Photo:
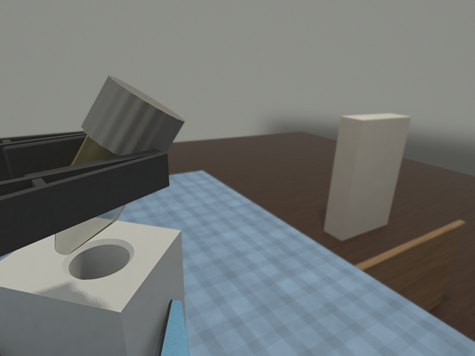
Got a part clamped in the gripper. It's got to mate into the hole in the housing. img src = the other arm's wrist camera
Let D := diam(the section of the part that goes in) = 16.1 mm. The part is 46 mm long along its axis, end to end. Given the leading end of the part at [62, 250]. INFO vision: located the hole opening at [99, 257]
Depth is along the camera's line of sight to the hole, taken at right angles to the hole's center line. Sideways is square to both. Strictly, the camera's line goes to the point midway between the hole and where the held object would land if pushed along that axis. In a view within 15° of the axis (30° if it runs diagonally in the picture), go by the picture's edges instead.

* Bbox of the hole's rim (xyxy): [67, 241, 129, 276]
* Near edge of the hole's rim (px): [104, 273]
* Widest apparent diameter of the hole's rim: 63 px
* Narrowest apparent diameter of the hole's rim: 32 px
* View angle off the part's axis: 57°
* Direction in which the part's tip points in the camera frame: [-0.53, 0.83, 0.14]
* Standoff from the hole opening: 12.0 mm
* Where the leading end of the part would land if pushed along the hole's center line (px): [70, 286]
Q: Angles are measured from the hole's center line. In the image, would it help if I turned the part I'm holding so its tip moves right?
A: Yes
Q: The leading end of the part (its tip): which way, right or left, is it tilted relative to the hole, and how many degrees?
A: Left, 33°
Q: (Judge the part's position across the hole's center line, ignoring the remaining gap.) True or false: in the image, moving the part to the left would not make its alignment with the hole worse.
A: False
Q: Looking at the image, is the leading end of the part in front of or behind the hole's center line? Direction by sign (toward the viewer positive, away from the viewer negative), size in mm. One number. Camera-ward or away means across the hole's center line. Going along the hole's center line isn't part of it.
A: 10.1
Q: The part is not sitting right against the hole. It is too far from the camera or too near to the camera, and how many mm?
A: Too near to the camera, by 10.1 mm.
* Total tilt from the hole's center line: 33°
